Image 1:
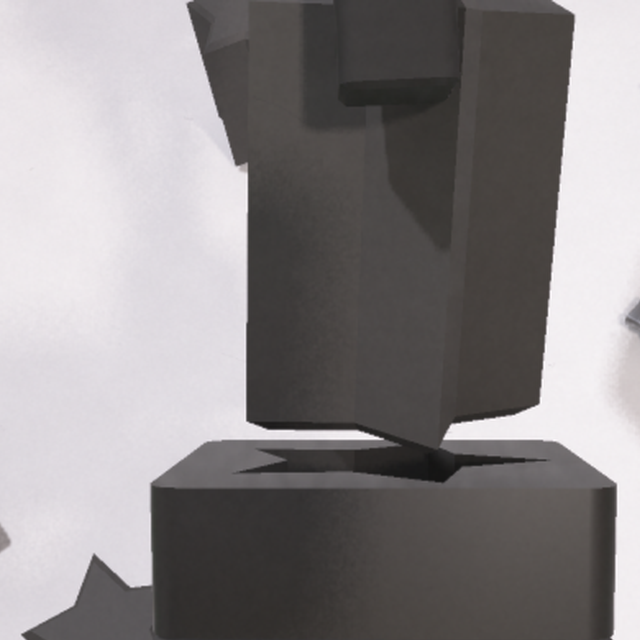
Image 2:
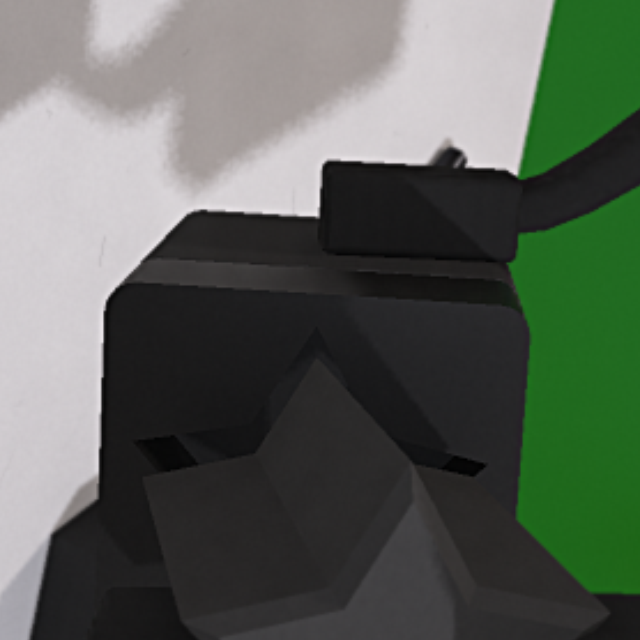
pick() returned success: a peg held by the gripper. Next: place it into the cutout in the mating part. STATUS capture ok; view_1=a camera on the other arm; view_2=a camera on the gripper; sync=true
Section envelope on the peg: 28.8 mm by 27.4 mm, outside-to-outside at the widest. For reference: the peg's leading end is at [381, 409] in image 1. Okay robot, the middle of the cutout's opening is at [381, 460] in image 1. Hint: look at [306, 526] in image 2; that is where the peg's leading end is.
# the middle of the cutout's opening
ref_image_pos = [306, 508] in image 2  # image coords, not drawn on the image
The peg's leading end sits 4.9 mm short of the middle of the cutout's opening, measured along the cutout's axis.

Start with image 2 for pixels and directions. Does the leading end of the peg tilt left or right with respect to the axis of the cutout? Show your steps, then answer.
Leading end at [306, 526]
20 mm back along its center line: [350, 602]
If it were straight, that would be at [289, 612]
The difference has a component of 57.8 px right
At about 13.33 px/mm, that's 57.8 / 13.33 = 4.3 mm
Its tail end leans asin(4.3 / 20) = 12° that way, so its leading end points left
=> Left
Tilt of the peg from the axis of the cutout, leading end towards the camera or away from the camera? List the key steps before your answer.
Leading end at [306, 526]
20 mm back along its center line: [350, 602]
If it were straight, that would be at [289, 612]
The difference has a component of 18.4 px towards the camera
At about 12.65 px/mm, that's 18.4 / 12.65 = 1.5 mm
Its tail end leans asin(1.5 / 20) = 4° that way, so its leading end points away from the camera
=> Away
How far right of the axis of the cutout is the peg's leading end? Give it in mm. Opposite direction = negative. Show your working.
Leading end at [306, 526], cutout at [306, 508]
Gap along the axis ≈ 4.9 mm
Pushed straight in, it lands at [309, 508]
Its miss has a component of 2.8 px right
Scale that way ≈ 11.17 px/mm
Offset = 2.8 / 11.17 = 0.3 mm
=> 0.3
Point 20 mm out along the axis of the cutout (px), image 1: [381, 252]
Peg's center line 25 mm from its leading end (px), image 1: [394, 144]
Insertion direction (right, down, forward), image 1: [0.00, 0.99, 0.11]
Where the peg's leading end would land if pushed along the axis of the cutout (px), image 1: [381, 460]
